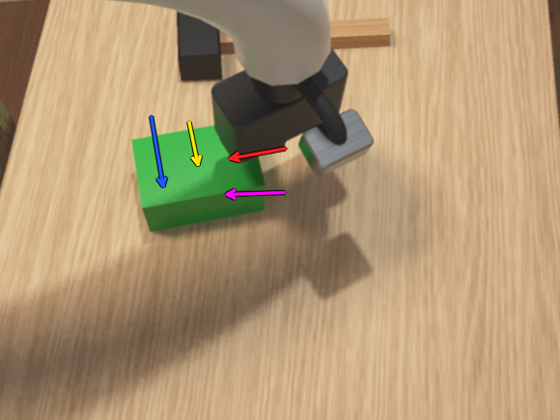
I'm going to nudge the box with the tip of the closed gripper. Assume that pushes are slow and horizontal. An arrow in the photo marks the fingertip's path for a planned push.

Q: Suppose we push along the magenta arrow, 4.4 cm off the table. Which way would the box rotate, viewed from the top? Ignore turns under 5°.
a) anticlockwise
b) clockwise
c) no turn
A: b

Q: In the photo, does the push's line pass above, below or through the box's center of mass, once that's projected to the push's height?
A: Below it

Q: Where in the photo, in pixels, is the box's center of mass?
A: [199, 175]

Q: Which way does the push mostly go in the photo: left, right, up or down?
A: left

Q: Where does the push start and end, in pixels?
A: From [283, 192] to [226, 194]
